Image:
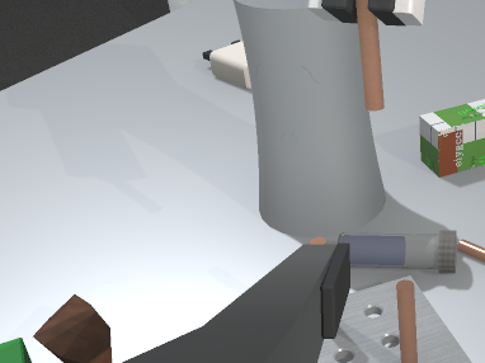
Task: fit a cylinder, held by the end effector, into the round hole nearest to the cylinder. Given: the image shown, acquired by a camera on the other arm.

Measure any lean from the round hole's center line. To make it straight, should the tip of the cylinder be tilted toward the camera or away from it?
The tip should be tilted 5° away from the camera.

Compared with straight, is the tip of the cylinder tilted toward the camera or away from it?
The tip is tilted 5° toward the camera.

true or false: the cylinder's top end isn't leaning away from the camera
false
